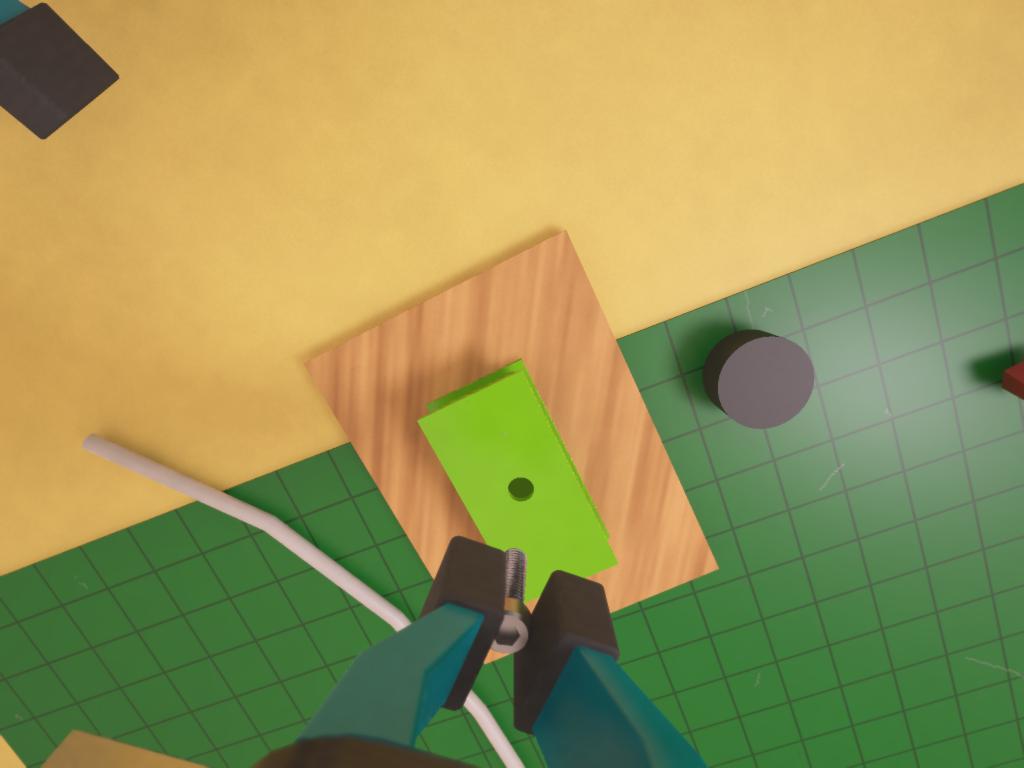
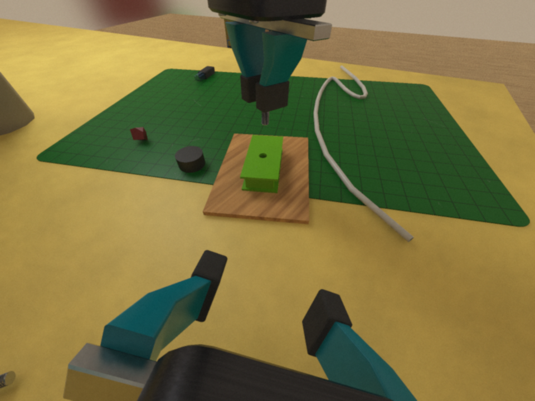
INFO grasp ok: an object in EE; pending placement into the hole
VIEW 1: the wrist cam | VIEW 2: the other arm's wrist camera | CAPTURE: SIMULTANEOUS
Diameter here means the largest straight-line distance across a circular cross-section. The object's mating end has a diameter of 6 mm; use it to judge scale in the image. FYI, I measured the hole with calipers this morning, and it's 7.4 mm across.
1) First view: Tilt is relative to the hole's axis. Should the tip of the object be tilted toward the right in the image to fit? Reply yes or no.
no
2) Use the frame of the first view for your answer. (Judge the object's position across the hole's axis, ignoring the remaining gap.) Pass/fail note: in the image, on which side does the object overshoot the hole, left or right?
Left
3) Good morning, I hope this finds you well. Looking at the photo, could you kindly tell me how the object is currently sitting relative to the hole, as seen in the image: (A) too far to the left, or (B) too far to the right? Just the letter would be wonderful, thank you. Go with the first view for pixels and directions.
A
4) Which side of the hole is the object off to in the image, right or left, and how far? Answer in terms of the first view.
Left, 2 mm
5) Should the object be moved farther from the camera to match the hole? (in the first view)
No
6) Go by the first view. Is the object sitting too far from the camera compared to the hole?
Yes
